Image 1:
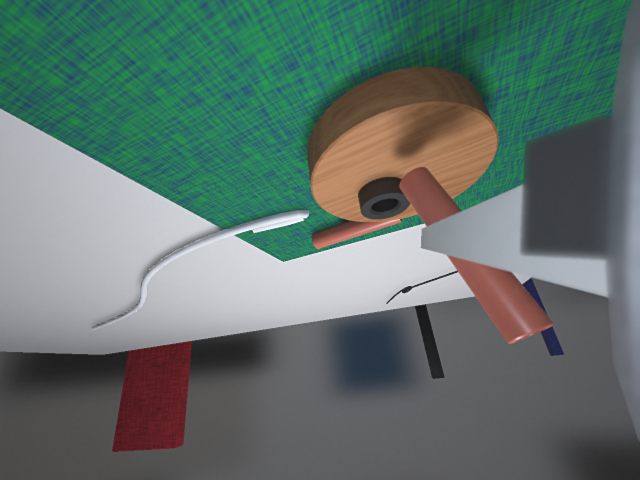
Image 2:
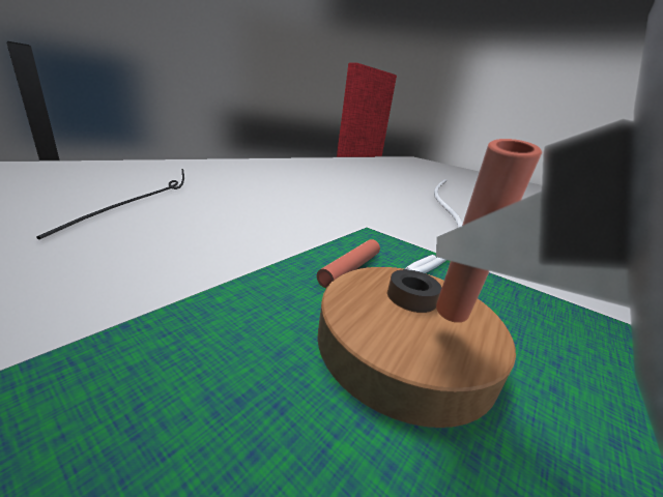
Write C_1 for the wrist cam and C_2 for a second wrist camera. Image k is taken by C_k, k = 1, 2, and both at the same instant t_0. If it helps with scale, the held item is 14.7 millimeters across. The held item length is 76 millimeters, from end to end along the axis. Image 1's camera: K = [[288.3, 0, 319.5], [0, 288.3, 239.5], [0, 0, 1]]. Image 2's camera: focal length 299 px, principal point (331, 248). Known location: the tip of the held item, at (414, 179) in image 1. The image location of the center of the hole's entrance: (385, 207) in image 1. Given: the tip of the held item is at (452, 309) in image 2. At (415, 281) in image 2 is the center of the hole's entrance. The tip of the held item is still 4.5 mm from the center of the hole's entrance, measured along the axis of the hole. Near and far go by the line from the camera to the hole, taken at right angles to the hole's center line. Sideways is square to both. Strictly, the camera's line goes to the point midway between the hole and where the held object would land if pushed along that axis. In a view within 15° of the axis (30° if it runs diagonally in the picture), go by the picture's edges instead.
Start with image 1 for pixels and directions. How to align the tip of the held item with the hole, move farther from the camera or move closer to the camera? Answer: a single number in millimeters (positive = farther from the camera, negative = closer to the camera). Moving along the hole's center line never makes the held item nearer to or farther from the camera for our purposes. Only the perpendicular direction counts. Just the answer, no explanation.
26
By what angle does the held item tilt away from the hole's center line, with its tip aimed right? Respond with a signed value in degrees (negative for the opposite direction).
-16
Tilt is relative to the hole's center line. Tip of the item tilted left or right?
Left
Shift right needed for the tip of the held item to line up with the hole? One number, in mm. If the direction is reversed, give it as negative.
-17
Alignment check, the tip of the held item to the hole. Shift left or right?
left
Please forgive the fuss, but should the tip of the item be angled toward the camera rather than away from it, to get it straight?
Yes
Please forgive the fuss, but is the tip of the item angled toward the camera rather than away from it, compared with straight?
No
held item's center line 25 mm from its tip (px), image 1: (443, 219)
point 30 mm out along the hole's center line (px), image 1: (396, 255)
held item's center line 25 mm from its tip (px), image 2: (467, 270)
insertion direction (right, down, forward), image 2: [-0.12, 0.90, 0.42]
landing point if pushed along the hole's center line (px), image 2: (450, 317)
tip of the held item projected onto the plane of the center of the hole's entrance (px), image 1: (411, 171)
